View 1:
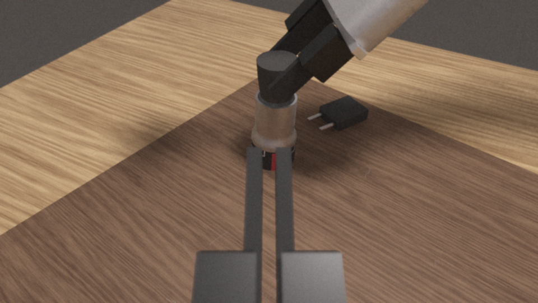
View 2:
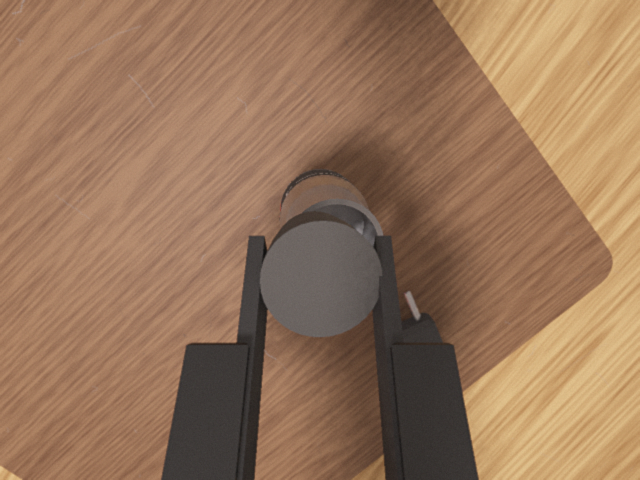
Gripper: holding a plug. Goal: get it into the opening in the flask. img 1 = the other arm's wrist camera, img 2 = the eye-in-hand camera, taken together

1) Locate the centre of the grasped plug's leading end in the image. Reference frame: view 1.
(276, 94)

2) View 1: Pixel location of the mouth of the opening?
(276, 96)

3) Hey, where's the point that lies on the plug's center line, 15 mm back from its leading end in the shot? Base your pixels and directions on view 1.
(277, 77)

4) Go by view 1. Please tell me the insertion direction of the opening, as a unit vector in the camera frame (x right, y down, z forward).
[-0.04, 0.75, 0.66]

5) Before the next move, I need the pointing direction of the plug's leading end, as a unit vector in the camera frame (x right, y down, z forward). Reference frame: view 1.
[0.00, 0.75, 0.66]

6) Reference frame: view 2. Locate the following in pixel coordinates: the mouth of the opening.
(335, 247)

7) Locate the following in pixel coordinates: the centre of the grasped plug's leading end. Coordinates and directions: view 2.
(313, 250)

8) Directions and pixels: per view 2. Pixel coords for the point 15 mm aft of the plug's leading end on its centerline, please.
(317, 264)

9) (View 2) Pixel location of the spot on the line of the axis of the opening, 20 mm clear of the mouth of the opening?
(343, 266)

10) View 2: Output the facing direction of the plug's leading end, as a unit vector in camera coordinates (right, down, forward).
[-0.08, -0.24, 0.97]

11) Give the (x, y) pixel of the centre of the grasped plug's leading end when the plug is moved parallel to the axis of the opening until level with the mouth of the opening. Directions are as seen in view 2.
(312, 244)

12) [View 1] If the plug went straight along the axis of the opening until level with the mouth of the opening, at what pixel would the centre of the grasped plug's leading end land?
(276, 102)

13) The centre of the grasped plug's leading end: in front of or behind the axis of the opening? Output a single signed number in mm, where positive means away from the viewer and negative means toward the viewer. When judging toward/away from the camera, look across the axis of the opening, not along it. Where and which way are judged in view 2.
-3.8

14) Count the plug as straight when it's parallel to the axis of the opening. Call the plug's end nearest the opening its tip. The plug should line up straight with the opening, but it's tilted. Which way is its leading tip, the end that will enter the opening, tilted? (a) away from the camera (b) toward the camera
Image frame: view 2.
a

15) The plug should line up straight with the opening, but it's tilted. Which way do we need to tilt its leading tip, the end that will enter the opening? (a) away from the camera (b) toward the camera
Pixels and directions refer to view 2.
b

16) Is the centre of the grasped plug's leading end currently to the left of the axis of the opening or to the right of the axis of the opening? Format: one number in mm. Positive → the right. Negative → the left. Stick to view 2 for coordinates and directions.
-7.4
